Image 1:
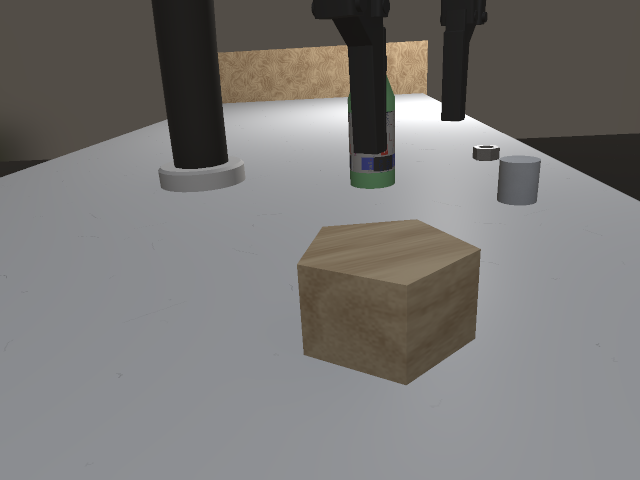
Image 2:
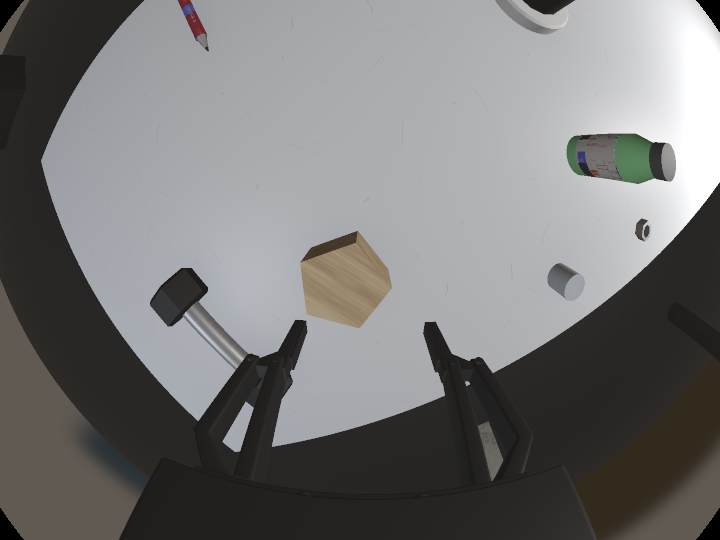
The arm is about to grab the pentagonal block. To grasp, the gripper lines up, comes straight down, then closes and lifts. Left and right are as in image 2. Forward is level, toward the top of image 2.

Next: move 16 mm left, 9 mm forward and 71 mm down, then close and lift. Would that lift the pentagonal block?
Yes

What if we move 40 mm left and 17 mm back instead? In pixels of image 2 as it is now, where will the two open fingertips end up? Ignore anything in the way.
(256, 342) and (363, 348)

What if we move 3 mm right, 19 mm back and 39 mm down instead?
(321, 320) and (416, 321)

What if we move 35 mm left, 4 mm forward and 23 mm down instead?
(267, 303) and (370, 306)

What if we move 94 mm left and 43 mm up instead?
(160, 349) and (265, 366)

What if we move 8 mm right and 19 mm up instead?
(314, 343) and (442, 344)

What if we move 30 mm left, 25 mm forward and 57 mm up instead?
(219, 340) and (386, 351)

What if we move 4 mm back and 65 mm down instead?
(322, 290) and (409, 291)
